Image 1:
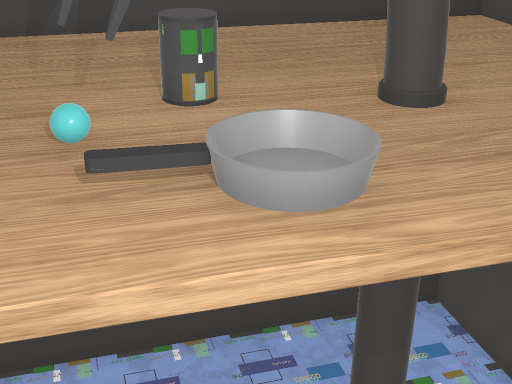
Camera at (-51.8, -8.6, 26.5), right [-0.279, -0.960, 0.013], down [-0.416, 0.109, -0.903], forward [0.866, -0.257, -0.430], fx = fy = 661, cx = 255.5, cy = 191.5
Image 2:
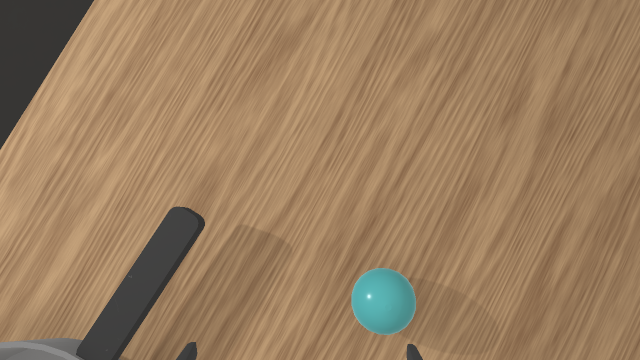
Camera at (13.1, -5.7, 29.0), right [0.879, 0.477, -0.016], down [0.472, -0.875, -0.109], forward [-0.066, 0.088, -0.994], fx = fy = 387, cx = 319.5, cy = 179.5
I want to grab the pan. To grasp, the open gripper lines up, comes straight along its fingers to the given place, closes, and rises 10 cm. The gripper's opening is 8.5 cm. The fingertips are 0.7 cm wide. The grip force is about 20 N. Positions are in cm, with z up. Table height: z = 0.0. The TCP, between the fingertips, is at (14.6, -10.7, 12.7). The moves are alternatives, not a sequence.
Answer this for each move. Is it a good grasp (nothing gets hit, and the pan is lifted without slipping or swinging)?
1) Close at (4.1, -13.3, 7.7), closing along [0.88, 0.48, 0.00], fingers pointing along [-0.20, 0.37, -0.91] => No
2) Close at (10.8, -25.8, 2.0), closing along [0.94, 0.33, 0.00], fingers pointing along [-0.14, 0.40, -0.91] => No
